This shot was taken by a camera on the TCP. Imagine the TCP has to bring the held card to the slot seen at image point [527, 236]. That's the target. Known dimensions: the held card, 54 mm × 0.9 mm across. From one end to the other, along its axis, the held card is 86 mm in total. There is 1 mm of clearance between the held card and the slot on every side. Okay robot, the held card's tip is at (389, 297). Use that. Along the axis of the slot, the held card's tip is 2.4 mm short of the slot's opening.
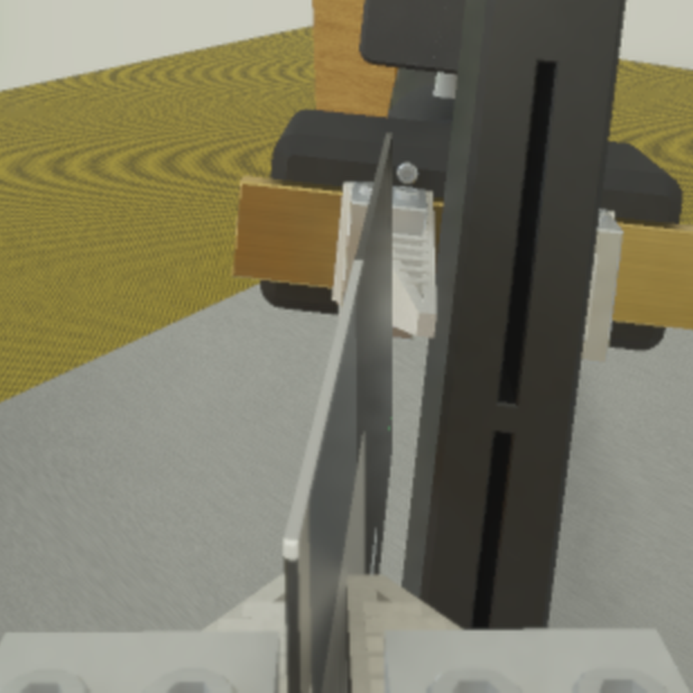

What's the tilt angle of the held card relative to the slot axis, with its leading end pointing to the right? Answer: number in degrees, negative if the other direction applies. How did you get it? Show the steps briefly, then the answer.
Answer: Leading end at (389, 297)
50 mm back along its center line: (356, 520)
If it were straight, that would be at (388, 484)
The difference has a component of 39.9 px to the left
At about 9.57 px/mm, that's 39.9 / 9.57 = 4.2 mm
Its tail end leans asin(4.2 / 50) = 5° that way, so its leading end points to the right
Final answer: 5
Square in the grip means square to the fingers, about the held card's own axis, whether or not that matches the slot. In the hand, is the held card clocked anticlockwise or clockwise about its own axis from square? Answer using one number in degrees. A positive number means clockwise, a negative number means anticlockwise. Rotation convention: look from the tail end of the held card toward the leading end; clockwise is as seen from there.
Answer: -1
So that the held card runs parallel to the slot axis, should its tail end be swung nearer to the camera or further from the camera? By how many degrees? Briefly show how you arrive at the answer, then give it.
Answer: Leading end at (389, 297)
50 mm back along its center line: (356, 520)
If it were straight, that would be at (388, 484)
The difference has a component of 31.5 px further from the camera
At about 9.28 px/mm, that's 31.5 / 9.28 = 3.4 mm
Its tail end leans asin(3.4 / 50) = 4° that way, so its leading end points nearer to the camera
Final answer: 4° nearer
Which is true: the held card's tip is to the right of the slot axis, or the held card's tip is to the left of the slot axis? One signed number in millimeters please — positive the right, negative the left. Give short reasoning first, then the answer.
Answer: Leading end at (389, 297), slot at (527, 236)
Gap along the axis ≈ 2.4 mm
Pushed straight in, it lands at (389, 291)
Its miss has a component of 146.0 px to the left
Scale that way ≈ 6.26 px/mm
Offset = 146.0 / 6.26 = 23.3 mm
Final answer: -23.3
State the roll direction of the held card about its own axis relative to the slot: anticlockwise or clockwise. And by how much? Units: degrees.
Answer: 6° anticlockwise
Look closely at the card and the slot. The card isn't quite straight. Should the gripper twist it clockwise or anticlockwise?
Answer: clockwise
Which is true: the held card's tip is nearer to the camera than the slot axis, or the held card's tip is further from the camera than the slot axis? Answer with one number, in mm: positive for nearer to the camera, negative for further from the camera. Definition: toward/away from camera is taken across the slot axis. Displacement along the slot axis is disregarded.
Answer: -4.7
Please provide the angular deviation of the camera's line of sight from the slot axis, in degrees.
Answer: 20
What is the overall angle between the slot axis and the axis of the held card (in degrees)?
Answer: 6
